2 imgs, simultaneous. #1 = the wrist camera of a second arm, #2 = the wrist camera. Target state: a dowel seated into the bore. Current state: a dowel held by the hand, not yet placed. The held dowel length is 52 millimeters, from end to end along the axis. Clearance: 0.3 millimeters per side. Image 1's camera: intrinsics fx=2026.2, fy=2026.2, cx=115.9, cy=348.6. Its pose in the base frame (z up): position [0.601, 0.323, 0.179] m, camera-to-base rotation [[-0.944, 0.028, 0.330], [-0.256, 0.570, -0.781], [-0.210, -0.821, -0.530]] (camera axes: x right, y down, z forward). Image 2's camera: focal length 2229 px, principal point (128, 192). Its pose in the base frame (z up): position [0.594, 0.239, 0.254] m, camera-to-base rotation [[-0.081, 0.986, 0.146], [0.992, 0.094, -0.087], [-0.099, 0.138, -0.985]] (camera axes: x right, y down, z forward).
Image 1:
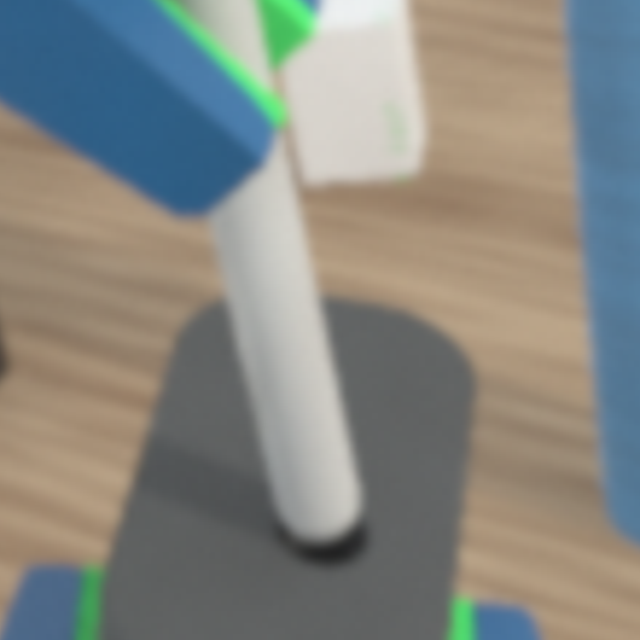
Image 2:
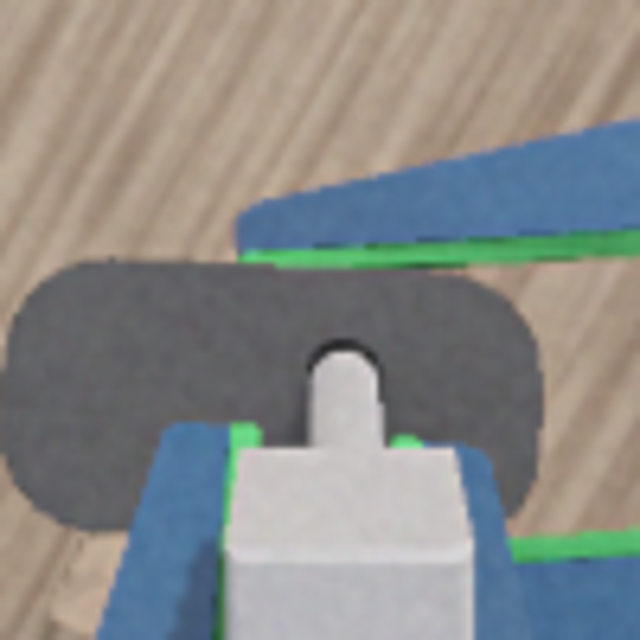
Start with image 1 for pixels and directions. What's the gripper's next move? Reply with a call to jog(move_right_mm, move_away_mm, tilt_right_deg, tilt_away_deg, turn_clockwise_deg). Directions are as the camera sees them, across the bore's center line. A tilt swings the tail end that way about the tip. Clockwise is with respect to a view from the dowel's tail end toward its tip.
jog(-0.1, 0.0, 16, -1, 0)
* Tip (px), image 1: (324, 530)
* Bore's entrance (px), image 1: (322, 532)
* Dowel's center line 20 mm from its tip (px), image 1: (253, 211)
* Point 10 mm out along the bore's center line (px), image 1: (343, 385)
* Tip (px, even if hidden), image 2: (343, 376)
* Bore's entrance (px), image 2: (343, 378)
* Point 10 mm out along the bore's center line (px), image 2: (347, 371)
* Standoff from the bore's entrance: 0.000 m
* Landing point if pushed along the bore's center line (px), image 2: (343, 377)
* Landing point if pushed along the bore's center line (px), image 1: (324, 533)
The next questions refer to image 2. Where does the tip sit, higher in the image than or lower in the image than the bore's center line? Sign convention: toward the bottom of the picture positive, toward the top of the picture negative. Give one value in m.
0.000
